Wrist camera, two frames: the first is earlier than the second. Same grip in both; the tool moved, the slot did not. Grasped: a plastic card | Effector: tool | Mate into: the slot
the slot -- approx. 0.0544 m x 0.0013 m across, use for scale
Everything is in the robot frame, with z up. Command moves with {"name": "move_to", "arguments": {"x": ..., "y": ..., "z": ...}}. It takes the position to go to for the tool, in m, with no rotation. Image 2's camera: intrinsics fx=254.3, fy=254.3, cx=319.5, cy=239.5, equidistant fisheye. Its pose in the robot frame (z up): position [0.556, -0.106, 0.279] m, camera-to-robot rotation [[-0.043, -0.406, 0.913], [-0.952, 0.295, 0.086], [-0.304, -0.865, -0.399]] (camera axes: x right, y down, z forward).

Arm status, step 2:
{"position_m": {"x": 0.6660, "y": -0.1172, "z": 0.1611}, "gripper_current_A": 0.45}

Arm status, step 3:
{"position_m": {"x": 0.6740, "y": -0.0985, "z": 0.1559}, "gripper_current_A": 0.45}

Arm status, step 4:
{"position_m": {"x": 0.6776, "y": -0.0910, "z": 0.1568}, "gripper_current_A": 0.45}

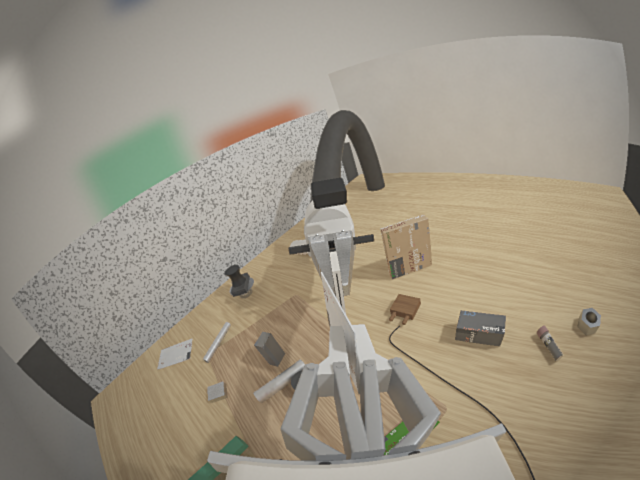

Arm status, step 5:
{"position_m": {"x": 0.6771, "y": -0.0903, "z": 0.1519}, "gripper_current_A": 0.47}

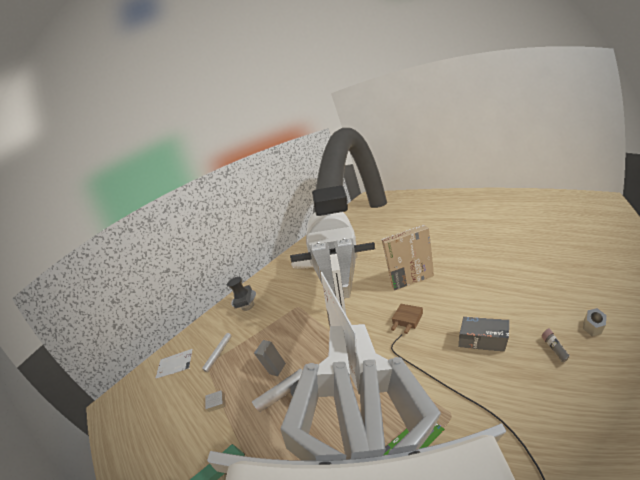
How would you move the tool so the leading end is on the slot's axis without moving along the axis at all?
{"name": "move_to", "arguments": {"x": 0.6765, "y": -0.1023, "z": 0.1459}}
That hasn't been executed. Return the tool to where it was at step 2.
{"name": "move_to", "arguments": {"x": 0.6660, "y": -0.1172, "z": 0.1611}}
